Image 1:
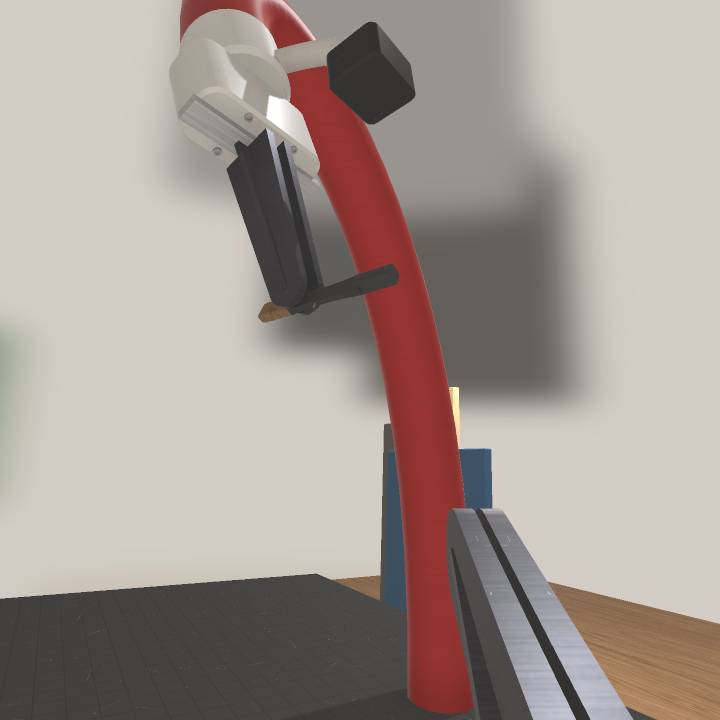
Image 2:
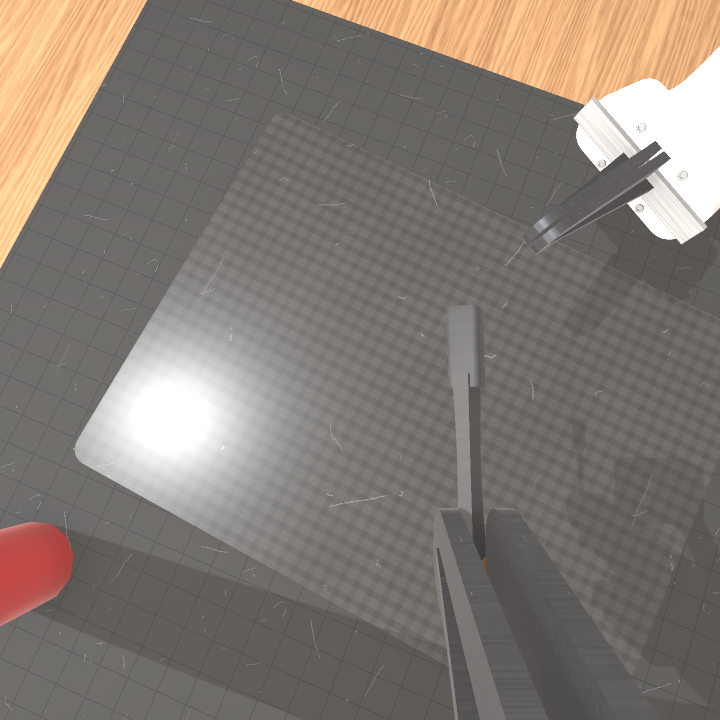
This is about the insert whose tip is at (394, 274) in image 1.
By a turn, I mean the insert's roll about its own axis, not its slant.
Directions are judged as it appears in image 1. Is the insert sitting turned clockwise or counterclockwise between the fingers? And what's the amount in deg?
clockwise, 28°
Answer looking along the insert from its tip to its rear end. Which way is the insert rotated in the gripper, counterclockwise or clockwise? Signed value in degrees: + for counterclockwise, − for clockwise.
-28
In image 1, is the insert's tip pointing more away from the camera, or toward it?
toward
